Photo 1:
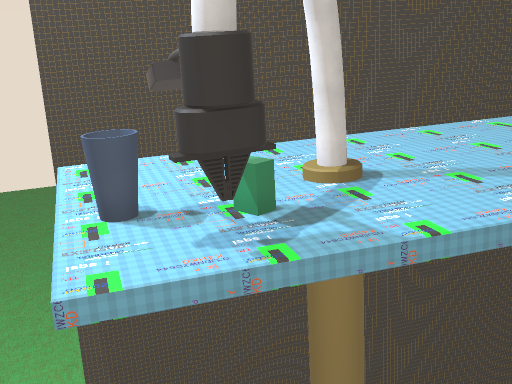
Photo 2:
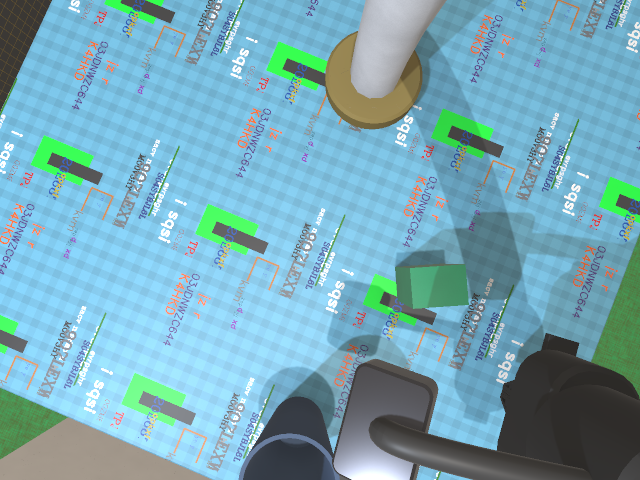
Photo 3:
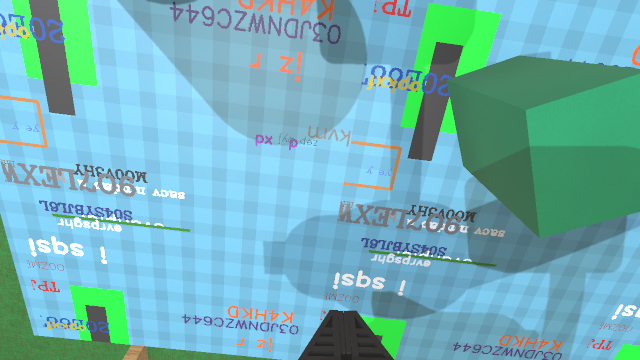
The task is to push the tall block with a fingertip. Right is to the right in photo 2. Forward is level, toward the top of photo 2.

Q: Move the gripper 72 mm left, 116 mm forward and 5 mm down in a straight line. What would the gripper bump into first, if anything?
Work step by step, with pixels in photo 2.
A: Path of the gripper's tip: (506, 391) to (416, 251)
Height above the table: 44 mm to 39 mm
After 70 mm, a finger hits the tall block at (468, 304).
Answer: The tall block
